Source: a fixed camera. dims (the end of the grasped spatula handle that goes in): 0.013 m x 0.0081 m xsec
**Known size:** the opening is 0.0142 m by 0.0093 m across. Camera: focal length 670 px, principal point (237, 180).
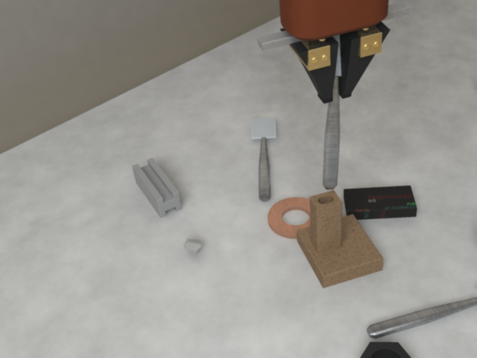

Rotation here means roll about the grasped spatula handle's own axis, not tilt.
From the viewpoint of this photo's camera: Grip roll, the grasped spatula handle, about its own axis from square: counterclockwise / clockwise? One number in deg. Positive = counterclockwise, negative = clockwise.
-19
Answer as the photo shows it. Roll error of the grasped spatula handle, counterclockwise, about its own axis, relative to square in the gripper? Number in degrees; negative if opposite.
-19
